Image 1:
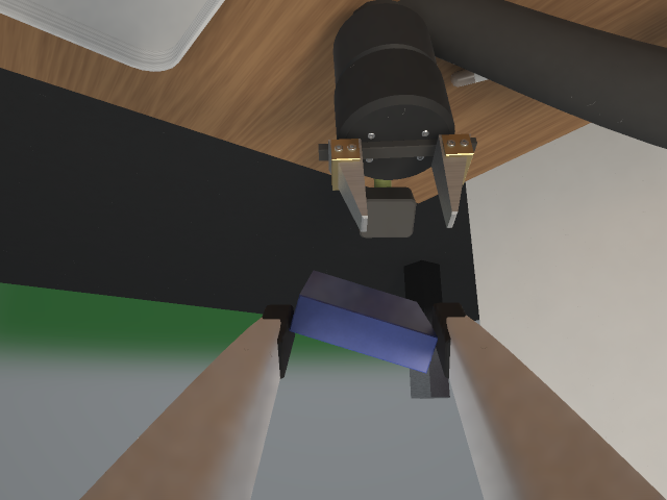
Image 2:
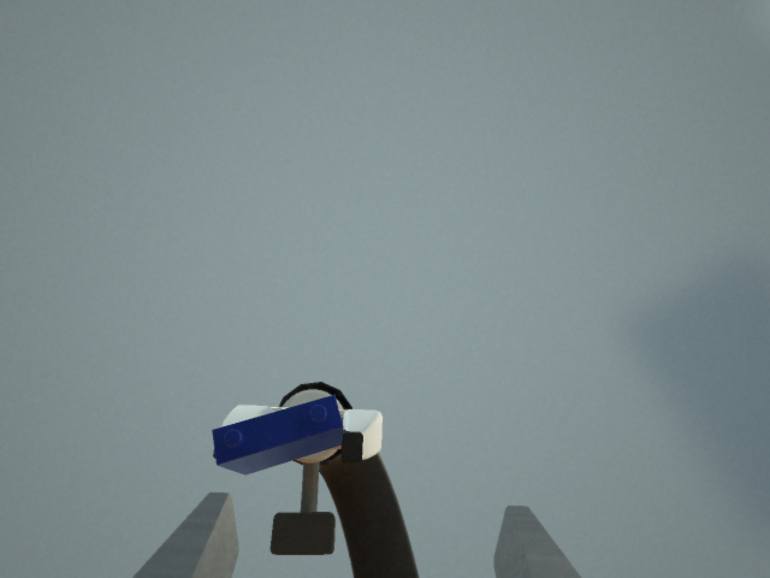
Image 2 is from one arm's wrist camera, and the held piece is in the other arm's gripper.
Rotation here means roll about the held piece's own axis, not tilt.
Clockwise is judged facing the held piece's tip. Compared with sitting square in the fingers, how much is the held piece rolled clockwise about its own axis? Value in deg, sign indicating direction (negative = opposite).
-18.4

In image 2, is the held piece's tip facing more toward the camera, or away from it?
toward

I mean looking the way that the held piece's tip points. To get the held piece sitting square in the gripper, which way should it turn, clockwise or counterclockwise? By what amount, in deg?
counterclockwise, 18.4°
